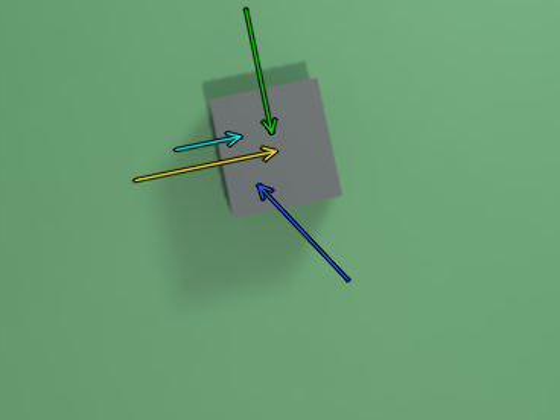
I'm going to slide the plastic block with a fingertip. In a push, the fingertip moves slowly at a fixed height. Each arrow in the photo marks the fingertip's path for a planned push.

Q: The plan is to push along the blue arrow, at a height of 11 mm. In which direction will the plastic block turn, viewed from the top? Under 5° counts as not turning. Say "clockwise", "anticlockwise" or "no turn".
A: clockwise
